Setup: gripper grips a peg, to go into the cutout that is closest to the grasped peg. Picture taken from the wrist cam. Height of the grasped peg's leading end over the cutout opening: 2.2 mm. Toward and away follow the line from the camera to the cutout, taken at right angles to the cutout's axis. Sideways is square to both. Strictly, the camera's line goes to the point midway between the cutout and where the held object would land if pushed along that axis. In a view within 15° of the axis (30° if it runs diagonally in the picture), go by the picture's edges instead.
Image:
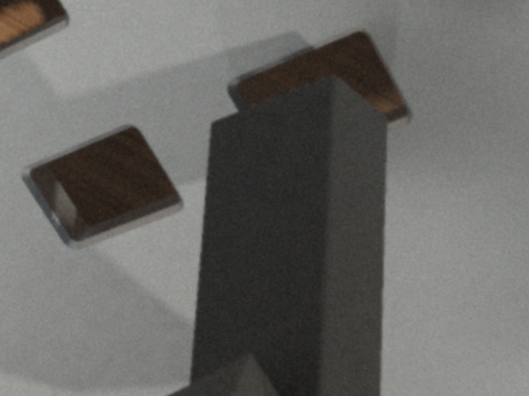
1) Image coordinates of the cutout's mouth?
(318, 102)

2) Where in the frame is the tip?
(298, 118)

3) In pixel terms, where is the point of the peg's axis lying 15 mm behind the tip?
(289, 282)

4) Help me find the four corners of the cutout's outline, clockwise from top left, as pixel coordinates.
(230, 86), (361, 31), (408, 118), (278, 168)

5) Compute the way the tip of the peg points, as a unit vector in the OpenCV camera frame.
[0.05, -0.89, 0.45]

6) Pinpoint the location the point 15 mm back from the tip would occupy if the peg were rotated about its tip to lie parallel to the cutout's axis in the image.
(230, 209)

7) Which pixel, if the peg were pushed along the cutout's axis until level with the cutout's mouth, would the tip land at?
(307, 106)

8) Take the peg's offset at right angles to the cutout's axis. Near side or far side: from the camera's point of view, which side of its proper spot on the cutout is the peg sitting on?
Far side

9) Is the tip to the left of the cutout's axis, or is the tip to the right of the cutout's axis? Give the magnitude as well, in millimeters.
0.5 mm left

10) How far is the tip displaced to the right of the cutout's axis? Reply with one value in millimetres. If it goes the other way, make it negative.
-0.5

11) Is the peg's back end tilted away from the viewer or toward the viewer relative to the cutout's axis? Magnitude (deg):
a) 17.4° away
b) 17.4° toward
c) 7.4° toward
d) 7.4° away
a

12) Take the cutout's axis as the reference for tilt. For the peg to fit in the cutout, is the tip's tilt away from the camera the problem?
No

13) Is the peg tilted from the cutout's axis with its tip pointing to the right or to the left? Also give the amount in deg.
27.7° left

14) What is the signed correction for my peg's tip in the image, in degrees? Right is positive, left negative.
27.7°

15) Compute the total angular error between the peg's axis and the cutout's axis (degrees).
32.4
